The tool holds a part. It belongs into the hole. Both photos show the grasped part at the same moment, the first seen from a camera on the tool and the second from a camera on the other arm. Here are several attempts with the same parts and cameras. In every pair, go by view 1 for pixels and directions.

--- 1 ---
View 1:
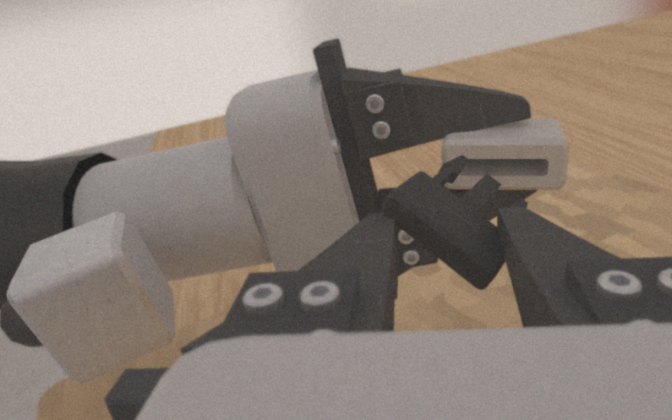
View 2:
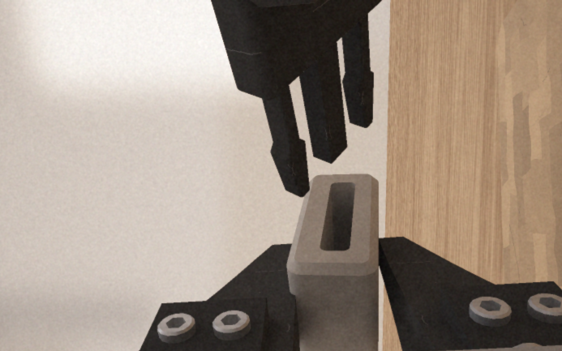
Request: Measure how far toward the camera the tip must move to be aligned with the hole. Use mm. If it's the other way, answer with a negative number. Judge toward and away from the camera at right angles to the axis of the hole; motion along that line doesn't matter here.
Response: -0.8

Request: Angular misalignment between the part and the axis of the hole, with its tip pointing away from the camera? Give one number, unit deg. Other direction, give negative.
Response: 2

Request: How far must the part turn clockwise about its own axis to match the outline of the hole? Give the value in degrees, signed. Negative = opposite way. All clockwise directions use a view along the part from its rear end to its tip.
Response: -32
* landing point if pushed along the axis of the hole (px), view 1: (490, 165)

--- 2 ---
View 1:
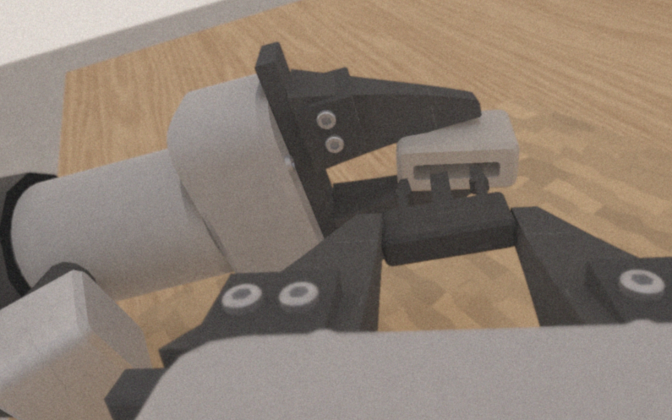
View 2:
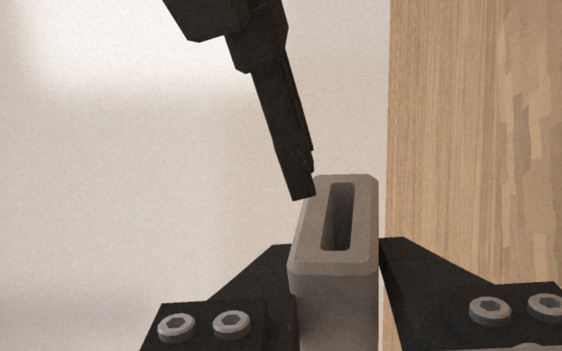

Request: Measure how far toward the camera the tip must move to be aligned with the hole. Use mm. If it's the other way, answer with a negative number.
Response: -5.9

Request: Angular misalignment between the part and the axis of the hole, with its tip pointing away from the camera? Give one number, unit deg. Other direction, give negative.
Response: 11

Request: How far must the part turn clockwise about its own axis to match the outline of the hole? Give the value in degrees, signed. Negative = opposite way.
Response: 8
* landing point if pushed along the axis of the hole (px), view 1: (437, 156)

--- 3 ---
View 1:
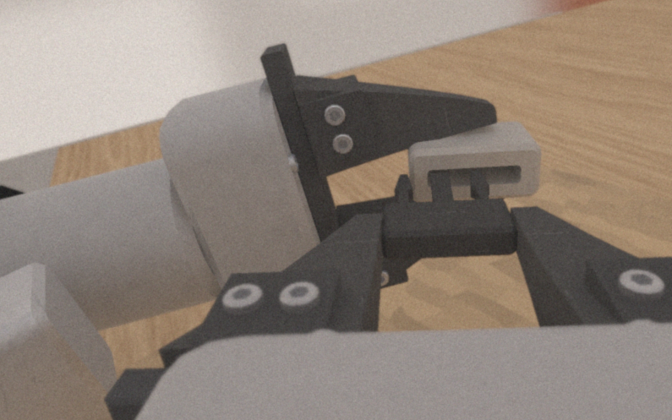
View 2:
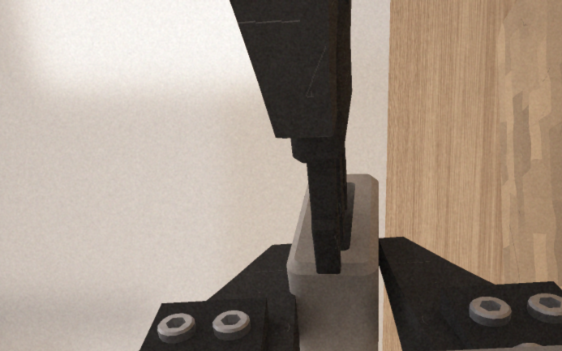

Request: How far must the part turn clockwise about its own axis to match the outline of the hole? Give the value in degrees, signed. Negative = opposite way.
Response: 0
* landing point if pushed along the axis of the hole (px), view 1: (439, 177)

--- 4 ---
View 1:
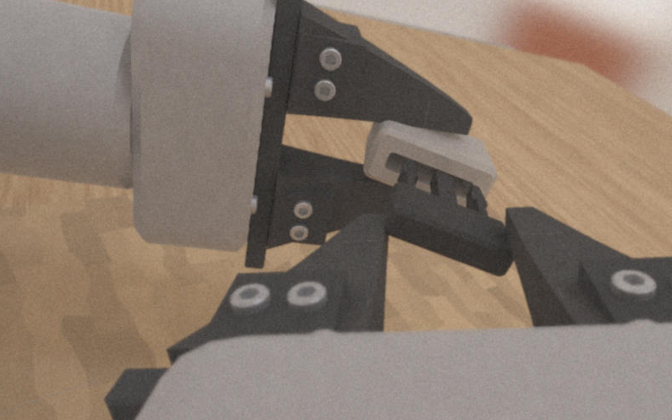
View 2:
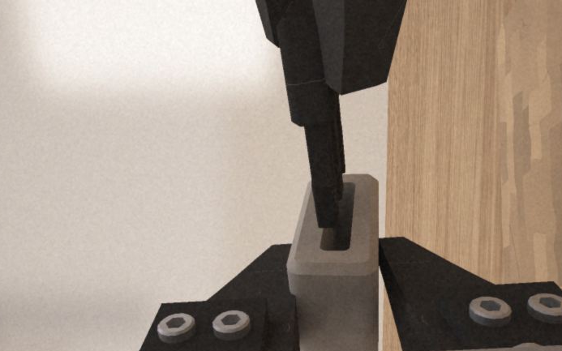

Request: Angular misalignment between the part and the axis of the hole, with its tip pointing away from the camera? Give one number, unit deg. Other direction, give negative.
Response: 4

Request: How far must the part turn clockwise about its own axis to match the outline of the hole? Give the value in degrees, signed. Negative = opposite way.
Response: 0
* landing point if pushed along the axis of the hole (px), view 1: (439, 175)
